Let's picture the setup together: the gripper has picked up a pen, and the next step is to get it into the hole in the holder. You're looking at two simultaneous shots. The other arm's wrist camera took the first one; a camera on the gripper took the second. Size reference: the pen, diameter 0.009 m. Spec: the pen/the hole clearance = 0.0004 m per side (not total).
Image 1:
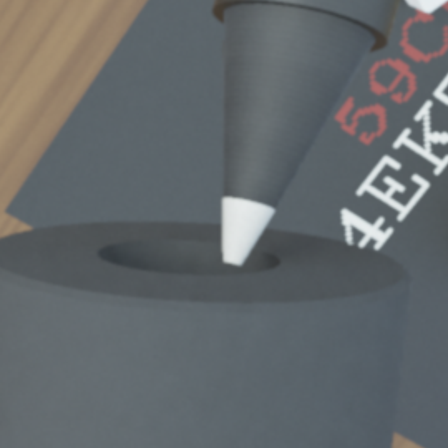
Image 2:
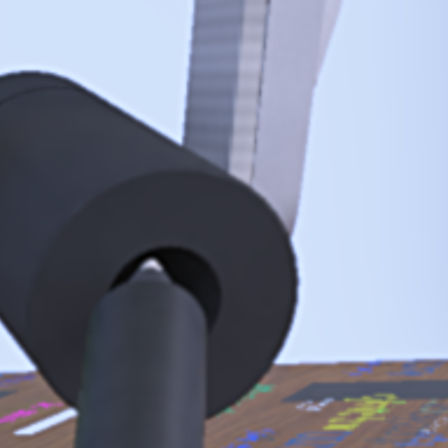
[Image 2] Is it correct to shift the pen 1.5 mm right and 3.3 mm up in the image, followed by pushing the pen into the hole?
No. That move goes the wrong way. Tilt the pen's back end 15 degrees right and 12 degrees up in the image, pivoting on its leading end. Shift the pen 1.5 mm right and 3.3 mm down in the image. Then guide it straight in.
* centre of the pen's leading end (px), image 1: (232, 263)
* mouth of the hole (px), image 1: (187, 256)
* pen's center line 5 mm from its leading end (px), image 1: (257, 171)
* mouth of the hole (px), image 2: (163, 303)
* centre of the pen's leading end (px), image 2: (151, 265)
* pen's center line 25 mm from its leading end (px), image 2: (141, 406)
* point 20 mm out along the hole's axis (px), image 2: (234, 367)
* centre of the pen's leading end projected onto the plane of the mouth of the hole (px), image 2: (150, 265)
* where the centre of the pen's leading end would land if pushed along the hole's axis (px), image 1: (231, 268)
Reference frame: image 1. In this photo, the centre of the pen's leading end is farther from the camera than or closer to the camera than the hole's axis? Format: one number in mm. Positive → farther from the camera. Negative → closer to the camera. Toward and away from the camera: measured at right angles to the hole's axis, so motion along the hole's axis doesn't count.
-2.7
